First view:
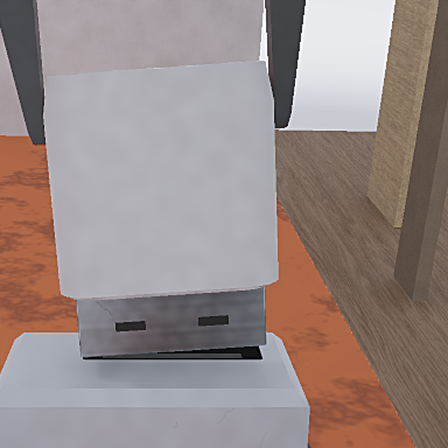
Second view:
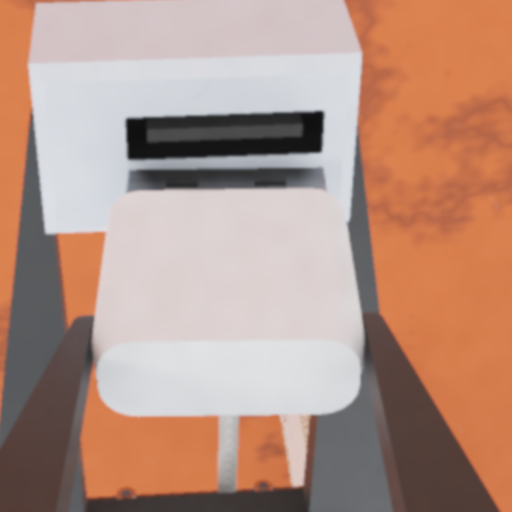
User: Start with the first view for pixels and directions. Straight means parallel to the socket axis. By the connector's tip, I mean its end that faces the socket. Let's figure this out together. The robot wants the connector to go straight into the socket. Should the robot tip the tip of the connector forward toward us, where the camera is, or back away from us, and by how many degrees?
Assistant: Back away from us, 2 degrees.
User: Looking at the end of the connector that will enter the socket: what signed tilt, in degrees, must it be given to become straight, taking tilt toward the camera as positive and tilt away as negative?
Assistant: -2°
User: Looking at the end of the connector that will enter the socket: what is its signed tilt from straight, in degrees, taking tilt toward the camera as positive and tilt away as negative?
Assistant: 2°
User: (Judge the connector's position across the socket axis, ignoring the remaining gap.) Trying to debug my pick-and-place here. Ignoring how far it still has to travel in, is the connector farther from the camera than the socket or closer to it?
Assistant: Closer
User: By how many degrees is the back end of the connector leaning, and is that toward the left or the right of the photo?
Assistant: 4°, toward the left.
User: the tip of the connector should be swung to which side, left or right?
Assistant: left
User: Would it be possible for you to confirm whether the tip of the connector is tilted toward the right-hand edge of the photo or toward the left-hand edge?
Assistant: It is tilted toward the right-hand edge.
